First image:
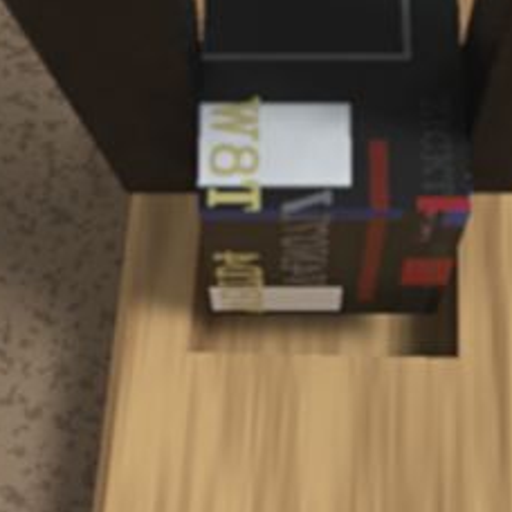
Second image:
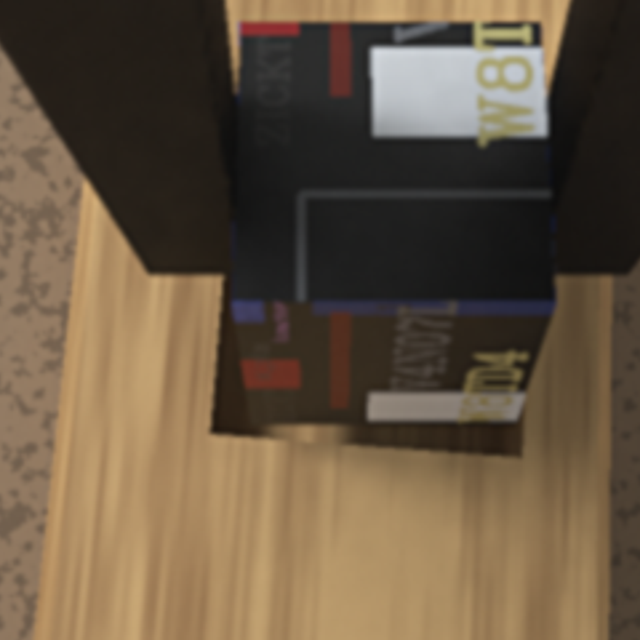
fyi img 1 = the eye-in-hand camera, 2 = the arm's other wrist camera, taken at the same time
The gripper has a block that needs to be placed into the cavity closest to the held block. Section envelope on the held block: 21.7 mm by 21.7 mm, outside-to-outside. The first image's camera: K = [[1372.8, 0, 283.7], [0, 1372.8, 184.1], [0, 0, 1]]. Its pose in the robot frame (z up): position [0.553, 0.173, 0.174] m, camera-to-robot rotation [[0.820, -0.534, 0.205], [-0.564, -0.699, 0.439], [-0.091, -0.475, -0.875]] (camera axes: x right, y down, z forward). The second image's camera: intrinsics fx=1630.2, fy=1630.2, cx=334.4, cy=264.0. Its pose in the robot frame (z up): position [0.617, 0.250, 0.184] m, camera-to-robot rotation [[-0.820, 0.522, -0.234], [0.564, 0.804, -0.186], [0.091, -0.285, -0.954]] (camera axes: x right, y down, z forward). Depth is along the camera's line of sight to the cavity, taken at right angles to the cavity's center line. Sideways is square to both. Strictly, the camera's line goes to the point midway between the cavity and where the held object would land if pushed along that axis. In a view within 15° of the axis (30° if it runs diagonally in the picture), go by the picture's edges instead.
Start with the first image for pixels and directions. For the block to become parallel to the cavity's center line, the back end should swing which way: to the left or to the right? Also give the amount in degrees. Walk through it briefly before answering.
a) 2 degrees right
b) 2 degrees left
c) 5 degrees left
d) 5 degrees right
Lower end at [323, 211]
20 mm back along its center line: [329, 128]
If it were straight, that would be at [308, 108]
The difference has a component of 17.8 px to the right
At about 11.37 px/mm, that's 17.8 / 11.37 = 1.6 mm
Its back end leans asin(1.6 / 20) = 5° that way, so its lower end points to the left
So: c
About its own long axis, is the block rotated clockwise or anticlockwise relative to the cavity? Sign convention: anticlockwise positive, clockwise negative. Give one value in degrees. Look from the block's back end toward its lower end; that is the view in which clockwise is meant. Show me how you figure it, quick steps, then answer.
Across its lower end, its midline runs from [216, 211] to [431, 211]
Matched to the cavity, that would run from [216, 206] to [431, 217]
So it's rolled about 3° anticlockwise
So: 3
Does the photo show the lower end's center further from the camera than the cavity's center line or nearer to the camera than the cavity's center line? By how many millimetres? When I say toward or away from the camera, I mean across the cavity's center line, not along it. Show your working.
The first image: lower end at [323, 211], cavity at [328, 233]
The second image: lower end at [381, 302], cavity at [375, 294]
Let g be the gap along the axis, d the offset away from the first image's camera, and s the offset to the right in the first image
s ≈ -0.1 mm
In the first image it looks 2.2 mm out along the axis: 0.45 g + 0.89 d = 2.2
In the second image it looks -0.4 mm out along the axis: 0.29 g - 0.84 d - 0.47 s = -0.4
Solving: g = 2.3 mm, d = 1.3 mm
So: further, 1.3 mm
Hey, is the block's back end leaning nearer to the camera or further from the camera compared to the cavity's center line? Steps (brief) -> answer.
If it were straight, the block would be seen about 28° from end-on
It's seen about 21° from end-on
Its back end leans 28 - 21 = 7° nearer to the camera, so its lower end points further from the camera
So: nearer
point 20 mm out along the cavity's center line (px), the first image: [314, 133]
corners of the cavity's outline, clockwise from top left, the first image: [210, 120], [459, 121], [459, 358], [187, 352]
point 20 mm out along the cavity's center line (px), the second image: [405, 223]
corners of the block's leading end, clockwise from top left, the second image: [256, 187], [504, 187], [514, 425], [251, 425]
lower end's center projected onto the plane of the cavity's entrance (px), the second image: [378, 309]
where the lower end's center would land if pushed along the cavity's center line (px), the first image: [325, 221]
